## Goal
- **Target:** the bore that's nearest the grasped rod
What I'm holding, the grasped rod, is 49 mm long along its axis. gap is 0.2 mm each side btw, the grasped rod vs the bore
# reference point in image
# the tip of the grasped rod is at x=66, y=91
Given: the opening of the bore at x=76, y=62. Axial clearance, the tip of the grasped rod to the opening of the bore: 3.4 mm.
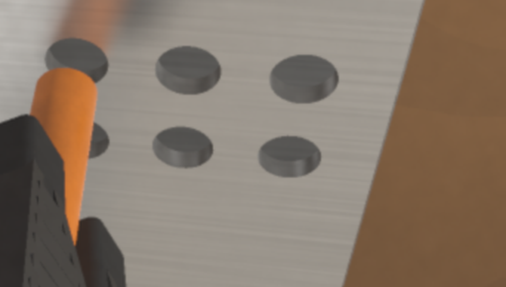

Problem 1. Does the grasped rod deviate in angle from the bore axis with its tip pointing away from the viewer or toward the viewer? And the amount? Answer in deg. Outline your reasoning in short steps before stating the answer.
Tip at x=66, y=91
10 mm back along its center line: x=57, y=138
If it were straight, that would be at x=55, y=140
The difference has a component of 1.8 px toward the viewer
At about 4.79 px/mm, that's 1.8 / 4.79 = 0.4 mm
Its back end leans asin(0.4 / 10) = 2° that way, so its tip points away from the viewer
=> 2° away

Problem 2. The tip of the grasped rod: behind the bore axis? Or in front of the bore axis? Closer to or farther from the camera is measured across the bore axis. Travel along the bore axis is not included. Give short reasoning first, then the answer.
Tip at x=66, y=91, bore at x=76, y=62
Gap along the axis ≈ 3.4 mm
Pushed straight in, it lands at x=69, y=75
Its miss has a component of 14.4 px away from the viewer
Scale that way ≈ 4.88 px/mm
Offset = 14.4 / 4.88 = 3.0 mm
=> Behind

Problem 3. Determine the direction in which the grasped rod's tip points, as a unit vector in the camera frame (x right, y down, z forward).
[0.14, -0.69, 0.71]
